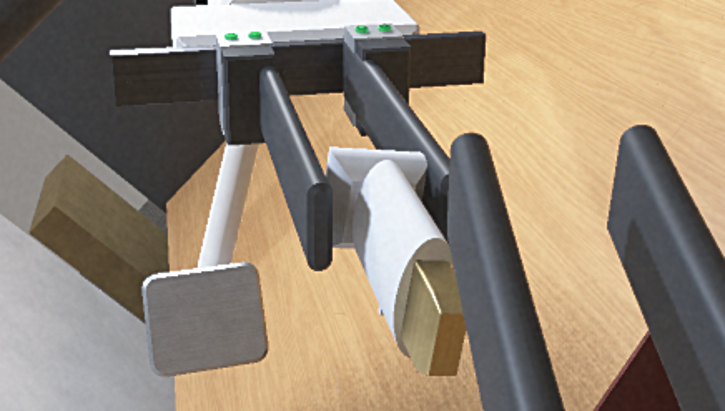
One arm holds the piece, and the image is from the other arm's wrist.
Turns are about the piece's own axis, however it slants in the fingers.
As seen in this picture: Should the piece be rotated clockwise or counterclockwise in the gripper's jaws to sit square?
Counterclockwise
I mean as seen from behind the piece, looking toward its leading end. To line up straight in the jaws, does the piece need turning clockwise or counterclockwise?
Clockwise
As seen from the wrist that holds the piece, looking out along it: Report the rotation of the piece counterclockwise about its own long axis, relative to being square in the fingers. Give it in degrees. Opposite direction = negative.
8
